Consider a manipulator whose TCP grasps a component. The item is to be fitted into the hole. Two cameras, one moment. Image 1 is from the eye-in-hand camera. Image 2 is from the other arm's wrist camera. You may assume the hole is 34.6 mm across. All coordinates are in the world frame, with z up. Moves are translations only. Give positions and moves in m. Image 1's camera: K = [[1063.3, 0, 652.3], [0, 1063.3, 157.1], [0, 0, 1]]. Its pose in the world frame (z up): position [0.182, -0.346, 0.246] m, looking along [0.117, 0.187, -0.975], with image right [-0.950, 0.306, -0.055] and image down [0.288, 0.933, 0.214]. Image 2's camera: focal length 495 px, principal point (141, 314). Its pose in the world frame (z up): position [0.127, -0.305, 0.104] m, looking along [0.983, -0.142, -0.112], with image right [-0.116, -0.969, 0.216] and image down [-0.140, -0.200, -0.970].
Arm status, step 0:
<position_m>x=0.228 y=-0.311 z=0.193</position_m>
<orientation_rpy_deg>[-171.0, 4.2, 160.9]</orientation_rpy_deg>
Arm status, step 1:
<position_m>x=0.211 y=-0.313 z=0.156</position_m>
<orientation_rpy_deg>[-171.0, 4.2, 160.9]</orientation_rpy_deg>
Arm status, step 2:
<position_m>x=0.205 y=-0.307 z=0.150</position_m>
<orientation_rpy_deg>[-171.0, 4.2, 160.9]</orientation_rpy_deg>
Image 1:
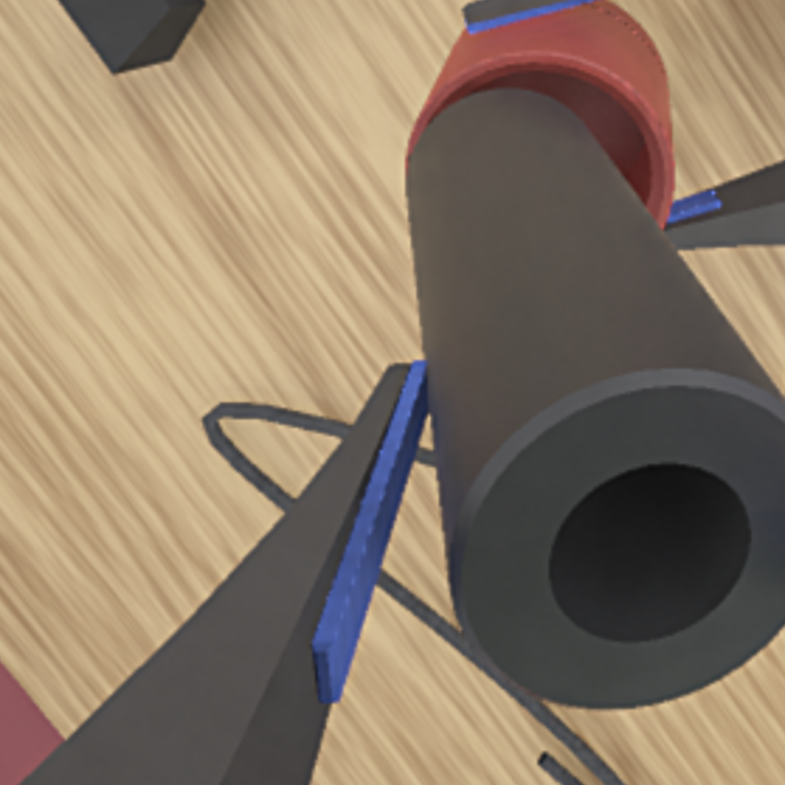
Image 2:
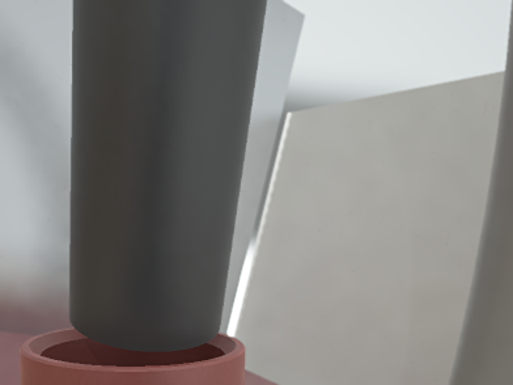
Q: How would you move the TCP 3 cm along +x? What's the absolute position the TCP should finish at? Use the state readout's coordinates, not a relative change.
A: x=0.235 y=-0.307 z=0.150
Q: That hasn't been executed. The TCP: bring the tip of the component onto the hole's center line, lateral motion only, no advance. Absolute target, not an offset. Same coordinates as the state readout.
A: x=0.201 y=-0.304 z=0.149
